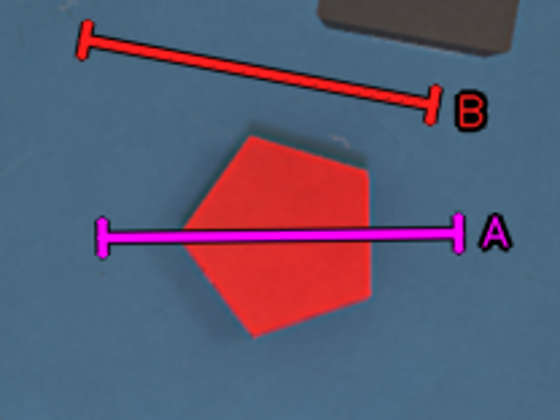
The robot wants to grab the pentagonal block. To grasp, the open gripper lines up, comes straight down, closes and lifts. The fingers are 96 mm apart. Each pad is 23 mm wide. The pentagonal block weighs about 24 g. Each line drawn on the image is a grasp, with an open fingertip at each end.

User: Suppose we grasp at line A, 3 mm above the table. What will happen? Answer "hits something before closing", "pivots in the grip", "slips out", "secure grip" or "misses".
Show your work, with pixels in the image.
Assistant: Open fingertips: (102, 237) and (458, 233)
Way in: clear.
The fingers overlap it by 12 mm from their tips.
Width at the pads: 49 mm
Once gripped, the pads press on it head-on.
Weight: about 24 g
Center of mass: (283, 237), 2 mm horizontally from the middle of where it's gripped
The pads can hold that.
Answer: secure grip
